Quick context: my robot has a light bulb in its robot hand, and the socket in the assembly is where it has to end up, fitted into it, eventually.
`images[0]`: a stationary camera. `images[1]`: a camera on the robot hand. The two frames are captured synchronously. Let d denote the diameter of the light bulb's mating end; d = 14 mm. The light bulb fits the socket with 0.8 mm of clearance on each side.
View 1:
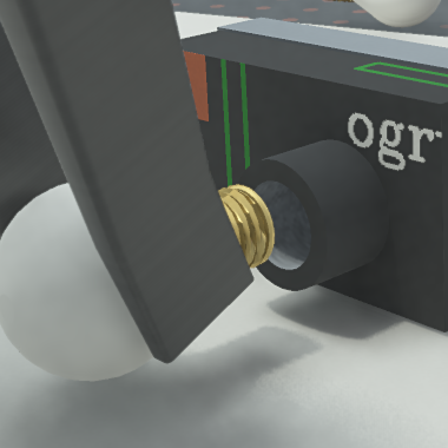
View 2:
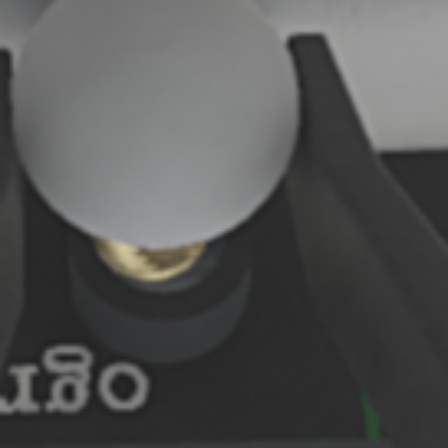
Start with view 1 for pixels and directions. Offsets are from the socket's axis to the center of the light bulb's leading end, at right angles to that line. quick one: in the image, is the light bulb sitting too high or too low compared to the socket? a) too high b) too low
a
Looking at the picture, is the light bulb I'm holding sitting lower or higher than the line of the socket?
higher
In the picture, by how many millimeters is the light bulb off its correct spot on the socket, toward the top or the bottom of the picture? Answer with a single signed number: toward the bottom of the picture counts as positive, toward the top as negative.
-1.9 mm
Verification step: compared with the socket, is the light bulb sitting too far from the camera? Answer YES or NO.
NO
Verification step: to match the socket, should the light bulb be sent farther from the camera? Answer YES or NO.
YES
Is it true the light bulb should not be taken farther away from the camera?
No
